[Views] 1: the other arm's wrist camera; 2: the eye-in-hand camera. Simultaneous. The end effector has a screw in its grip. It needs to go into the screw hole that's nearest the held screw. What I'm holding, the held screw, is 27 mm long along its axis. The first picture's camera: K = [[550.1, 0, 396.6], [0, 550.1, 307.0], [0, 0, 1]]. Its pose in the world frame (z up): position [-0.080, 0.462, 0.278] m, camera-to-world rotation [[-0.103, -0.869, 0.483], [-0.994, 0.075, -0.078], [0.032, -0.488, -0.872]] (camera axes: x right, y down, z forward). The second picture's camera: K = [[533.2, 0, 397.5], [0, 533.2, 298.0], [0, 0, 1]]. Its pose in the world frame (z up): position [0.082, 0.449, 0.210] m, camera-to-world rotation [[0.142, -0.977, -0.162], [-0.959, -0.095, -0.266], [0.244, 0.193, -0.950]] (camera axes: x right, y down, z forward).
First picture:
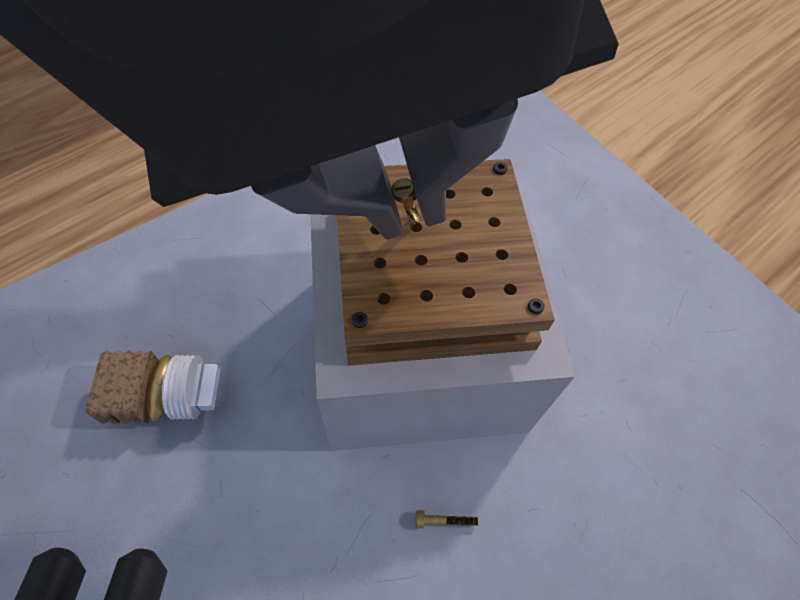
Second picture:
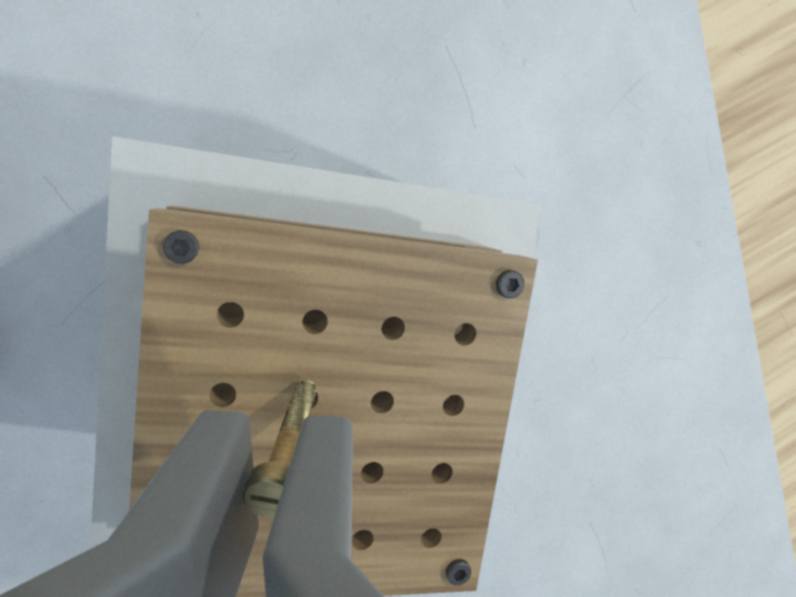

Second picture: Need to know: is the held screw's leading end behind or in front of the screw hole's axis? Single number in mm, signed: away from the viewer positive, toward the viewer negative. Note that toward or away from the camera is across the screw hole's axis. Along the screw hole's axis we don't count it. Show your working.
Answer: The second picture: tip at [305, 388], screw hole at [305, 398]
The first picture: tip at [414, 218], screw hole at [416, 227]
Let g be the gap along the axis, d the offset away from the second picture's camera, and s the offset to the right in the second picture
s ≈ 0.4 mm
In the second picture it looks -1.9 mm out along the axis: 0.38 g + 0.93 d - 0.01 s = -1.9
In the first picture it looks 2.9 mm out along the axis: 0.61 g - 0.69 d + 0.39 s = 2.9
Solving: g = 1.5 mm, d = -2.7 mm
Final answer: -2.7
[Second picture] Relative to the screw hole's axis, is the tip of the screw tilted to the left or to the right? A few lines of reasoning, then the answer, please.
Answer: Tip at [305, 388]
20 mm back along its center line: [281, 463]
If it were straight, that would be at [316, 435]
The difference has a component of 41.0 px to the left
At about 6.86 px/mm, that's 41.0 / 6.86 = 6.0 mm
Its rear end leans asin(6.0 / 20) = 17° that way, so its tip points to the right
Final answer: right
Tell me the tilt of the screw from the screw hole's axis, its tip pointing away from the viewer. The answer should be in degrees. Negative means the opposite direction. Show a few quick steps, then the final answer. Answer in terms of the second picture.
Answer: Tip at [305, 388]
20 mm back along its center line: [281, 463]
If it were straight, that would be at [316, 435]
The difference has a component of 21.7 px away from the viewer
At about 6.1 px/mm, that's 21.7 / 6.1 = 3.6 mm
Its rear end leans asin(3.6 / 20) = 10° that way, so its tip points toward the viewer
Final answer: -10
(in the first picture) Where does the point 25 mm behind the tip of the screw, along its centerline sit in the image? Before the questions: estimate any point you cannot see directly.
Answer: [403, 191]
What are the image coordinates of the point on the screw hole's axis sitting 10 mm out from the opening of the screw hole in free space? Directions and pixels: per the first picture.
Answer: [417, 209]
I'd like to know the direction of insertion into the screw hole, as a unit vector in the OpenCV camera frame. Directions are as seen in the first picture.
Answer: [-0.03, 0.49, 0.87]
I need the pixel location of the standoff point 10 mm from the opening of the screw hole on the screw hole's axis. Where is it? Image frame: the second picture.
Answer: [310, 420]
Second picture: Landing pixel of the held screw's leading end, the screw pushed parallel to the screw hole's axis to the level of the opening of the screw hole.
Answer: [305, 385]
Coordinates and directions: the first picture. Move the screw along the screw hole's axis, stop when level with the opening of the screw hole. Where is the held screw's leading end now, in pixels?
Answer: [414, 221]
